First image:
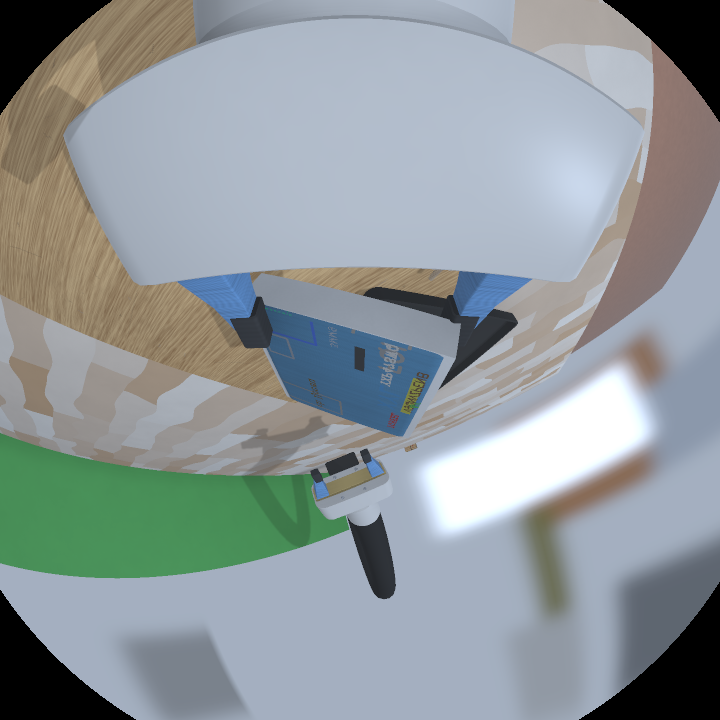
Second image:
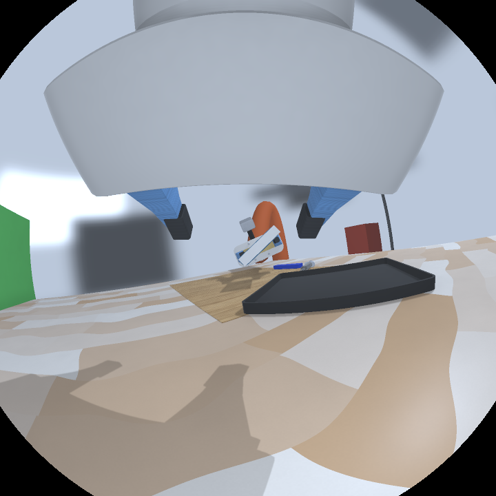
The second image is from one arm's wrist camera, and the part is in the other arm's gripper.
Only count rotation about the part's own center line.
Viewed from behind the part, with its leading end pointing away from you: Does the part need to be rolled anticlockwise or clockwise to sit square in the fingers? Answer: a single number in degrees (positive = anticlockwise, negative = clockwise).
21

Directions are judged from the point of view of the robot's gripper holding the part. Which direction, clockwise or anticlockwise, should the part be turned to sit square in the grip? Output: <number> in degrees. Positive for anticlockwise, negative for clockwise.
21

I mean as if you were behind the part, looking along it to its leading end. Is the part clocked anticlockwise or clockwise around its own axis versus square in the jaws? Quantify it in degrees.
21° clockwise

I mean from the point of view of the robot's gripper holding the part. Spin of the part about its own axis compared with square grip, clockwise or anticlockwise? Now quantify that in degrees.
21° clockwise
